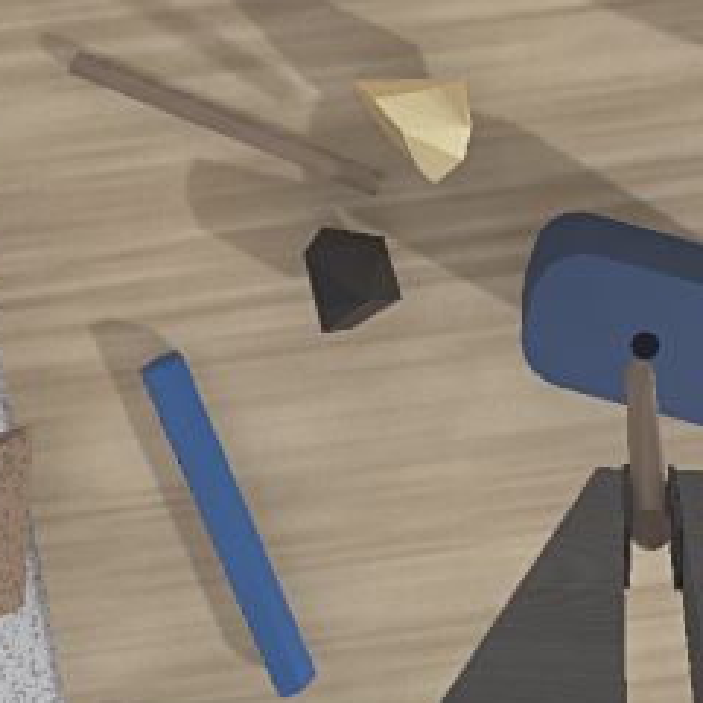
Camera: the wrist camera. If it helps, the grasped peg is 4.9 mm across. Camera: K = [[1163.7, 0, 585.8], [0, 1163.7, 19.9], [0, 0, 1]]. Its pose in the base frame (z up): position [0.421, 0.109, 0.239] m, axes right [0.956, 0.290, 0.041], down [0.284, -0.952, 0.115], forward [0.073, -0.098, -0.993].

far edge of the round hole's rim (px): [648, 359]
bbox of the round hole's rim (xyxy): [630, 331, 660, 359]
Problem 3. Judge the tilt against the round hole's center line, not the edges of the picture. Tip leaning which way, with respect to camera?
Away from the camera.
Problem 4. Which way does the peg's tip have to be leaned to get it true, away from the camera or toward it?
Toward
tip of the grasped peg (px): [639, 373]
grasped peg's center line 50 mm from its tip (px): [647, 480]
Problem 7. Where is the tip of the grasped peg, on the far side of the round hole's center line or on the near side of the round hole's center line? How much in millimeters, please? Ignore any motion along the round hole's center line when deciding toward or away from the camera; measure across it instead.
near side, 1.5 mm
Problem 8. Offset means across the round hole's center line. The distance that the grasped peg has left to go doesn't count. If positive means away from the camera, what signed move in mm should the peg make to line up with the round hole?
+1.5 mm
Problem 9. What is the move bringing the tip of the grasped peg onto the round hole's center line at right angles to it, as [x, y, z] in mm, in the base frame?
[2.5, -0.3, 0.0]
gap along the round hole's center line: 14.5 mm
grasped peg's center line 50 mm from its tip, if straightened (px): [672, 529]
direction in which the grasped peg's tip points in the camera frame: [0.03, 0.02, 1.00]
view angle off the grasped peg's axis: 16°
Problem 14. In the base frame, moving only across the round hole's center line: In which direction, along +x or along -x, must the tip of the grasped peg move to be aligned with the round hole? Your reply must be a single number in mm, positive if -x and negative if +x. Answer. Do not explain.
-2.5
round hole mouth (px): [645, 345]
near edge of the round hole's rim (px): [642, 331]
